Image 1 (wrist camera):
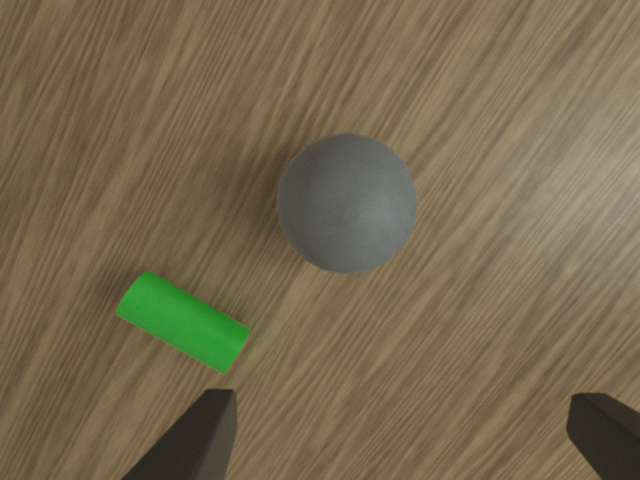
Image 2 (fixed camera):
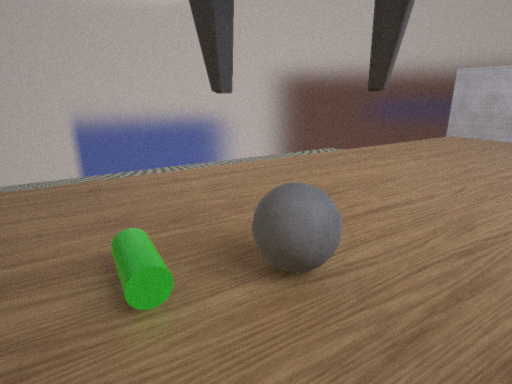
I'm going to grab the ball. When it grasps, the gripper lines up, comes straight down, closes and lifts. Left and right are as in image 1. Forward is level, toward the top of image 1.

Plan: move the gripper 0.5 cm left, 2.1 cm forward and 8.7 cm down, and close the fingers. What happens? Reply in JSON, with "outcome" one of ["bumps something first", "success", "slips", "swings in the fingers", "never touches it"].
{"outcome": "slips"}

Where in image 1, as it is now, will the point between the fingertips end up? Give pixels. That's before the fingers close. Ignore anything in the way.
[354, 252]

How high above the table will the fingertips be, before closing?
5.2 cm

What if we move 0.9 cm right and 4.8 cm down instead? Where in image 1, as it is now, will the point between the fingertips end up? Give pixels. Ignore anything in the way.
[398, 327]

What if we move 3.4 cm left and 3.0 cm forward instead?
[271, 306]

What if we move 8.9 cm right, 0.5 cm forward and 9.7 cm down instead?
[530, 276]

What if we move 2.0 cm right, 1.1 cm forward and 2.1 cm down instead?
[450, 336]

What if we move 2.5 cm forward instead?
[408, 326]

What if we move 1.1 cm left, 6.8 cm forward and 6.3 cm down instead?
[347, 153]

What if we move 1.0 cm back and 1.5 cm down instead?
[390, 406]
